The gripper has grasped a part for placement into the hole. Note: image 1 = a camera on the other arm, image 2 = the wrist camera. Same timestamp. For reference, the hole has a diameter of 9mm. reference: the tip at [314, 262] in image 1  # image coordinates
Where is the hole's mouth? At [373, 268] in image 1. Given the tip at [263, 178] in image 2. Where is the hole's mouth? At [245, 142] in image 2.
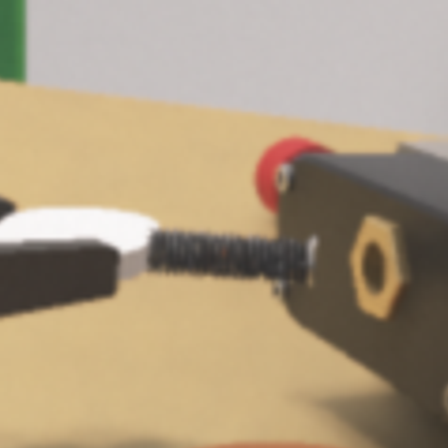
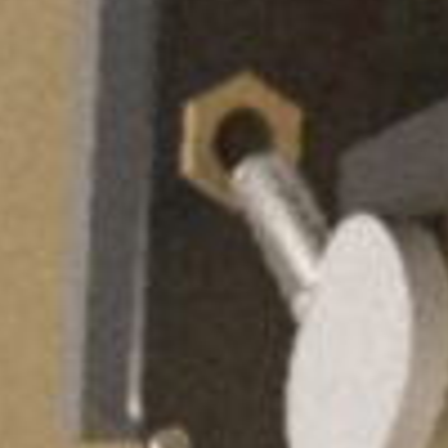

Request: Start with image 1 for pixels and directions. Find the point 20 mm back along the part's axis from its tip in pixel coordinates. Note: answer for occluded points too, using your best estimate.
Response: [187, 253]
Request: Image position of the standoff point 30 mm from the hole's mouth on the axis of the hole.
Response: [194, 278]
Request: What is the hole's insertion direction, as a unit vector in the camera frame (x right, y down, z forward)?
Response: [0.85, -0.06, 0.52]
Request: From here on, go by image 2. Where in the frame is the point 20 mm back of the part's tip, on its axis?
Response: [313, 274]
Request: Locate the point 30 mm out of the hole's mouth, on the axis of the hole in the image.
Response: [341, 154]
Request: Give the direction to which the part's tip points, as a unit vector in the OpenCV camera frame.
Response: [-0.25, -0.63, 0.74]
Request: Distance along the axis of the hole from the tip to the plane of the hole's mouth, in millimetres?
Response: 8.6 mm
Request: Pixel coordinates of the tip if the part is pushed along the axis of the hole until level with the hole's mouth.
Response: [239, 173]
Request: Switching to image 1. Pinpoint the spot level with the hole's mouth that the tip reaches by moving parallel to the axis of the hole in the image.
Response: [362, 260]
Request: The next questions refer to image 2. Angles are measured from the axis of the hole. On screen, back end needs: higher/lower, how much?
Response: Higher, 28°
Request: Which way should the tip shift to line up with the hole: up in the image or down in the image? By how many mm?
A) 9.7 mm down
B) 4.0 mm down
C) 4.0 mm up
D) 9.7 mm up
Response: C
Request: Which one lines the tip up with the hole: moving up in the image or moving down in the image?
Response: up
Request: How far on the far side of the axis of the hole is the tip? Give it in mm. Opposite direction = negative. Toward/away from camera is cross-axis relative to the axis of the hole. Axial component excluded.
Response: 0.0
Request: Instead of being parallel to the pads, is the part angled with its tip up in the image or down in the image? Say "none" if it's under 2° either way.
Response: up
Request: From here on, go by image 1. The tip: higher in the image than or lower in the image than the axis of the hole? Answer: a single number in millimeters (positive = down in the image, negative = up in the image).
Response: -1.5
